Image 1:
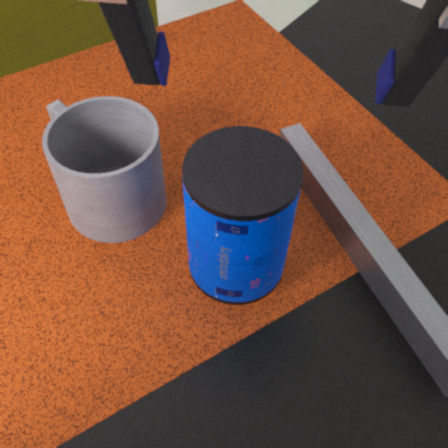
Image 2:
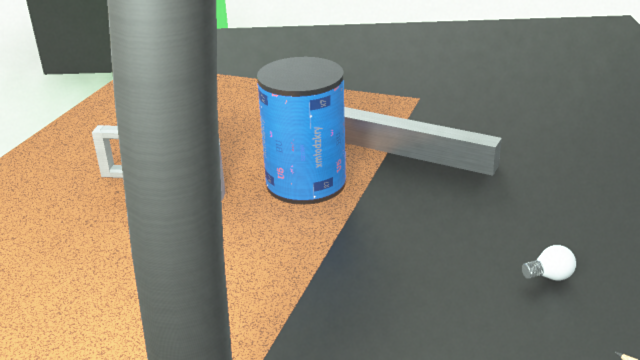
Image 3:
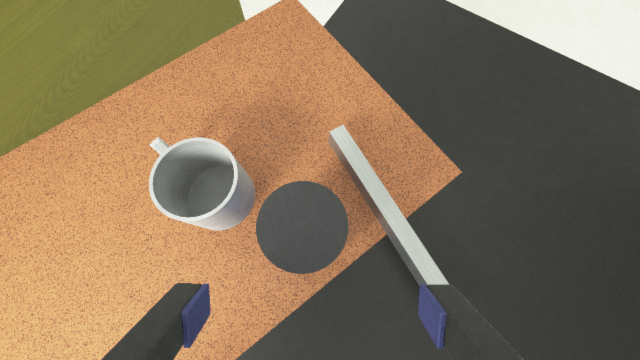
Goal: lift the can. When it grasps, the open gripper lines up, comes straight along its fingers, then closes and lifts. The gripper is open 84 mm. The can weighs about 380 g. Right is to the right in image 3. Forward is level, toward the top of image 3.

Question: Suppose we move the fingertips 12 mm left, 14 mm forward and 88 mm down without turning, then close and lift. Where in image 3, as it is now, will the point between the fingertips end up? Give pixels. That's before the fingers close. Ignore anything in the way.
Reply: (298, 261)

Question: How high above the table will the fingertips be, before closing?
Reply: 121 mm

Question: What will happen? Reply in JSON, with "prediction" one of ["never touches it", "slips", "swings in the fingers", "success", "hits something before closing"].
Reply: {"prediction": "never touches it"}
